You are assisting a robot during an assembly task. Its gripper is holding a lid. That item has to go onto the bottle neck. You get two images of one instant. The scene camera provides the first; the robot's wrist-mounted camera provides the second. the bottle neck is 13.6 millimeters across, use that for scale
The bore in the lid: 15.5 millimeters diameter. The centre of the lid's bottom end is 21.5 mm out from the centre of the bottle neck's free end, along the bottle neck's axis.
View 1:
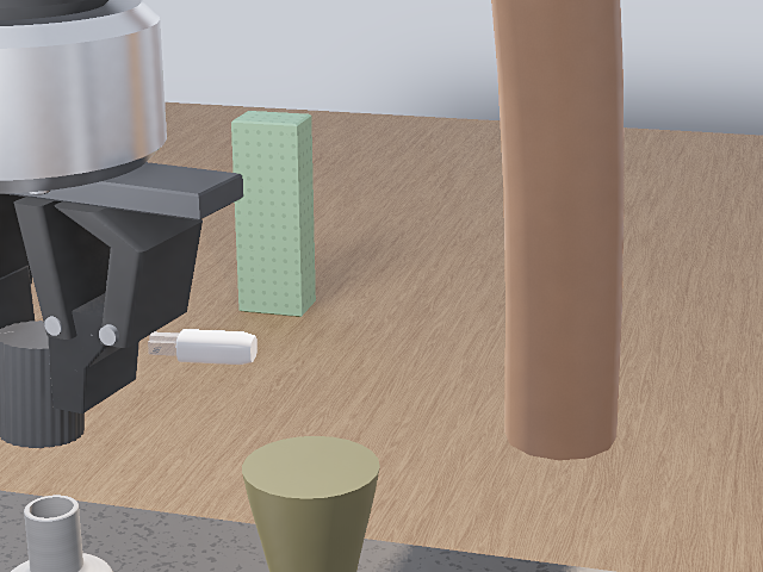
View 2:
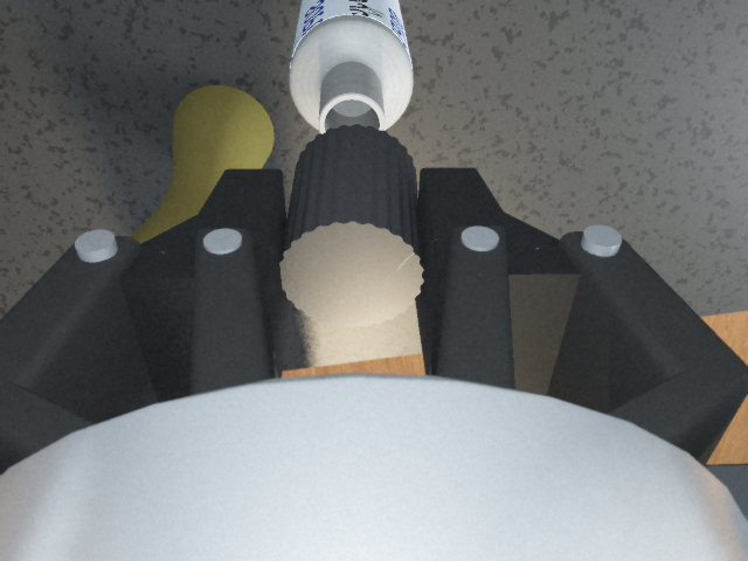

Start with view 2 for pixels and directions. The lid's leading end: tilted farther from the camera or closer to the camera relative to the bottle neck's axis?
closer

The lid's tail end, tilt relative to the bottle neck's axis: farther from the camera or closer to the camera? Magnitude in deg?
4° farther

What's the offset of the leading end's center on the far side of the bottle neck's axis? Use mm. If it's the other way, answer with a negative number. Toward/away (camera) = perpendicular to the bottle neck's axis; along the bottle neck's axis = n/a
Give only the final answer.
-1

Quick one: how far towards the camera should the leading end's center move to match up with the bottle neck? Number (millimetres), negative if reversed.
-1

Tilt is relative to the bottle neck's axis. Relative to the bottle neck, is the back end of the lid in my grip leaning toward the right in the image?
No

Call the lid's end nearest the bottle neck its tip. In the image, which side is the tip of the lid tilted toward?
Right

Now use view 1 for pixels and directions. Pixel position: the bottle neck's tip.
[51, 507]

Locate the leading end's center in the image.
[41, 431]

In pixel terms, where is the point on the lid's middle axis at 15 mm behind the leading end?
[40, 374]

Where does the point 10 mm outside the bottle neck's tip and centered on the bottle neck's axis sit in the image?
[48, 472]

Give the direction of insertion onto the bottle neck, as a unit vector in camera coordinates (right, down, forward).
[0.01, 0.94, 0.34]

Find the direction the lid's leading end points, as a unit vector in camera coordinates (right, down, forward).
[-0.06, 0.96, 0.29]

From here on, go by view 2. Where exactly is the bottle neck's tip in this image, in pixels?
[352, 125]

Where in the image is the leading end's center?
[355, 178]

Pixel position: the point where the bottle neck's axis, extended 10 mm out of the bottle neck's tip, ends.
[352, 149]

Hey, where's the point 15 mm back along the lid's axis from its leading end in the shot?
[353, 232]

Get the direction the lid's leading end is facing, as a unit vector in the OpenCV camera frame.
[0.01, -0.69, 0.72]

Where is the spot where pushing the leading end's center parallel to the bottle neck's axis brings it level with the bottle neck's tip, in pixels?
[354, 123]

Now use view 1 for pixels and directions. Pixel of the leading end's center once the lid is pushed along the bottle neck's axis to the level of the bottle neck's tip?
[48, 507]

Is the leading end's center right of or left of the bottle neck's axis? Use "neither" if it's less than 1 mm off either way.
neither

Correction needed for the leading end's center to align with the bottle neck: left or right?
right

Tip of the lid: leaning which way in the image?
Left
